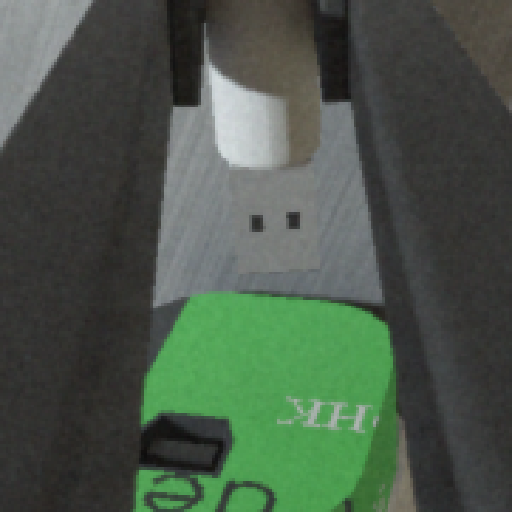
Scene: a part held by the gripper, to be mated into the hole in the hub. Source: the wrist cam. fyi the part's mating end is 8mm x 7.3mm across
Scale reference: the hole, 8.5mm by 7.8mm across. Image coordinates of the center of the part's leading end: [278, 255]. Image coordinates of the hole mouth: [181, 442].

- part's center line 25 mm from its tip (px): [260, 21]
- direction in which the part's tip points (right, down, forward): [0.07, 0.93, 0.37]
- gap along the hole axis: 11.5 mm
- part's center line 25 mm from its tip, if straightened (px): [266, 21]
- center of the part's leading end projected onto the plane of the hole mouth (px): [283, 354]
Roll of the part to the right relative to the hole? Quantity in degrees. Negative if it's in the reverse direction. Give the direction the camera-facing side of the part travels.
14
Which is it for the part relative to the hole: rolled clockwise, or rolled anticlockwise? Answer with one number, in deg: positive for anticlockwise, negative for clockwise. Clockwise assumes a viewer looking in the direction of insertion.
14
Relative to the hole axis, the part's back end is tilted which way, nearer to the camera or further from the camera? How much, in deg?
0°
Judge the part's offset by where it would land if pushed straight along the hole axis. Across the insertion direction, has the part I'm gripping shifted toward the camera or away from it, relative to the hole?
It has shifted away from the camera.
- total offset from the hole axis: 17.4 mm
